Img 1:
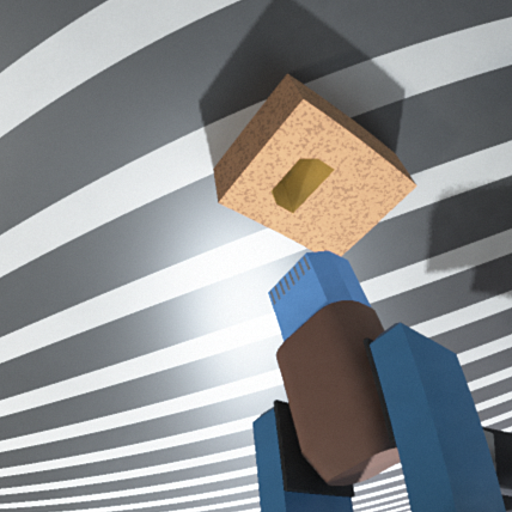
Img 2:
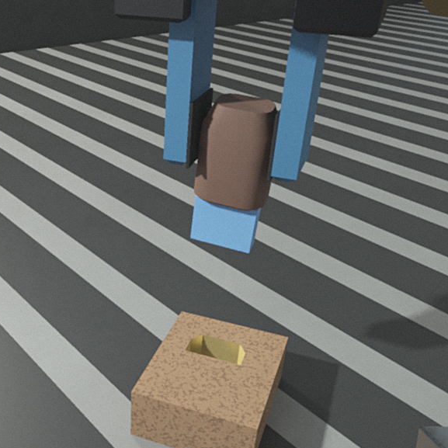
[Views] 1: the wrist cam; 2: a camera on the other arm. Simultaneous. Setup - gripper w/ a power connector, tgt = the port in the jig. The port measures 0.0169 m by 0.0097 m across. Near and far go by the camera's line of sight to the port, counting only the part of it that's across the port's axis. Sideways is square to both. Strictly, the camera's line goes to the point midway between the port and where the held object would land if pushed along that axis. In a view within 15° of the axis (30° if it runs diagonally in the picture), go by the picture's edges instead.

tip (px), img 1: [303, 279]
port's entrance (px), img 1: [299, 183]
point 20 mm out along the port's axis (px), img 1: [319, 236]
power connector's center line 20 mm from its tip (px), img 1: [336, 365]
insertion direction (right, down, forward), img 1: [0.00, -0.78, 0.62]
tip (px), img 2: [223, 237]
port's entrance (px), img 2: [216, 348]
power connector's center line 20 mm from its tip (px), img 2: [234, 173]
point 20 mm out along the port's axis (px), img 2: [222, 291]
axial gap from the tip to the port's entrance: 34 mm
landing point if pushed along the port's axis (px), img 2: [213, 334]
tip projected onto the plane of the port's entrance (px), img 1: [274, 180]

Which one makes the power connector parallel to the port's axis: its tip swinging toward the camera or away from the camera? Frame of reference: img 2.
toward

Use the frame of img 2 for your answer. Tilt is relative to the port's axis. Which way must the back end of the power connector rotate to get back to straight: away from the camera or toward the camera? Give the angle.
Away from the camera, 5°

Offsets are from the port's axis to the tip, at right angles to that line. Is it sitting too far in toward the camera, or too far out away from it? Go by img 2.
Too far out away from it

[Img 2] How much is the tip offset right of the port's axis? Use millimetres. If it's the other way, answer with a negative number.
-1

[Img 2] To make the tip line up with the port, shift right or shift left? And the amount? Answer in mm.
1 mm right

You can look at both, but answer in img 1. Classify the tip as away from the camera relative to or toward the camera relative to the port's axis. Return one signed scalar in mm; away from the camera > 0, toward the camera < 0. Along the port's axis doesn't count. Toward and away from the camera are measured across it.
-4
